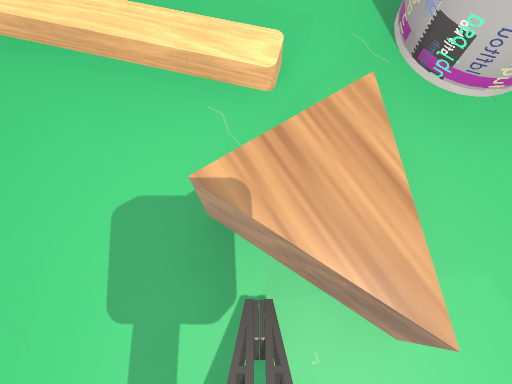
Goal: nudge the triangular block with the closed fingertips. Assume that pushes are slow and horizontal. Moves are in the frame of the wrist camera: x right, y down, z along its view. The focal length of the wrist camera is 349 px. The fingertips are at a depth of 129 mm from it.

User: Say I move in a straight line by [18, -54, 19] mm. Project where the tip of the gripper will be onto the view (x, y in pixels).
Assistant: [301, 167]

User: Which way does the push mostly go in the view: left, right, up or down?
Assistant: up

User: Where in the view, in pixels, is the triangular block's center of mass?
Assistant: [322, 207]

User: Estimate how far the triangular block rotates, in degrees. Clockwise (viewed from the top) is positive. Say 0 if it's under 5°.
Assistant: 42

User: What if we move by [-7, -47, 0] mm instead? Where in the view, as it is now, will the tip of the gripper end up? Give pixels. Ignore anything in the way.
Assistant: [240, 182]
